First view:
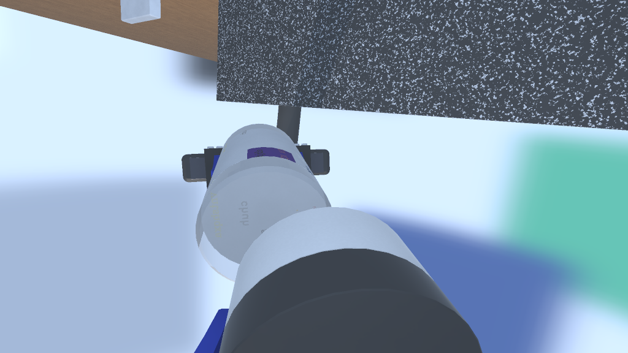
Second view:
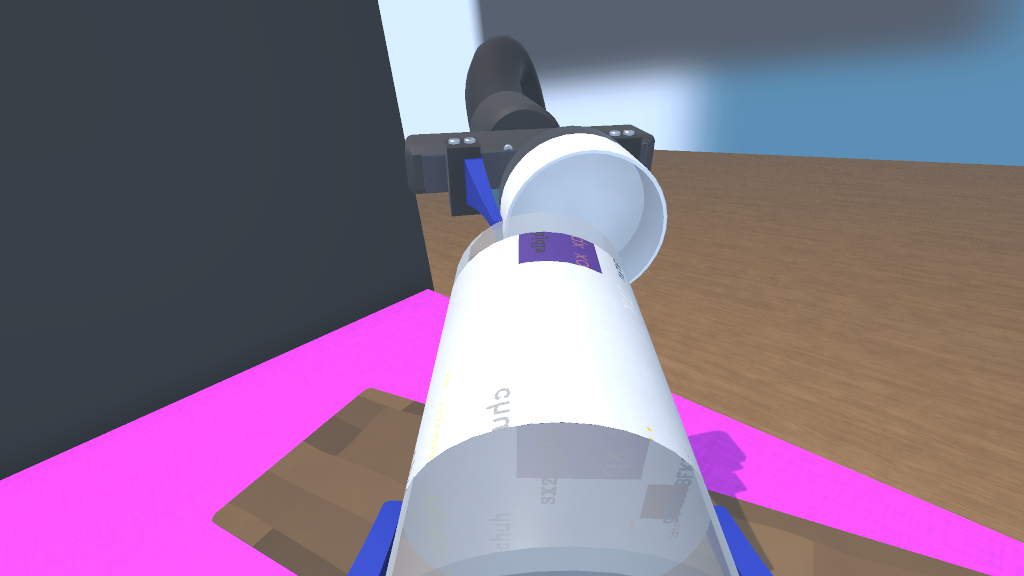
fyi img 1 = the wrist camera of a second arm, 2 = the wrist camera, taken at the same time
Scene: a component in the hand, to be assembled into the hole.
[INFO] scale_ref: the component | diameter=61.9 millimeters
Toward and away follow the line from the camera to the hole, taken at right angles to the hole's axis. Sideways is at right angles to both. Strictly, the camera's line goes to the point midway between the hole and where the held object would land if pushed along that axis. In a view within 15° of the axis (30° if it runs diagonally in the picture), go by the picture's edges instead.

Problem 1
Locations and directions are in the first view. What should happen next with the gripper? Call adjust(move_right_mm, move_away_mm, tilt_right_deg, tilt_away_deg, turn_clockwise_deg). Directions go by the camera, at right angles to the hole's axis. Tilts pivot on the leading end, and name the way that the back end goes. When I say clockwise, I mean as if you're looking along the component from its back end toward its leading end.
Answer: adjust(21.4, 11.3, 5, 2, 0)
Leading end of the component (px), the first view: (268, 233)
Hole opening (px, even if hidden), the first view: (325, 287)
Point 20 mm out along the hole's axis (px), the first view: (318, 257)
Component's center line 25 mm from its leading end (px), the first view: (265, 208)
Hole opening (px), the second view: (585, 232)
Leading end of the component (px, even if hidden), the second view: (539, 288)
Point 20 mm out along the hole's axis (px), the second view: (597, 254)
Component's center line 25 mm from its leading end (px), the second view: (542, 330)
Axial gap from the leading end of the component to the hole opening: 26.4 mm
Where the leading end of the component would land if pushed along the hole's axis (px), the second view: (531, 255)
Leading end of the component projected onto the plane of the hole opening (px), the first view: (265, 269)
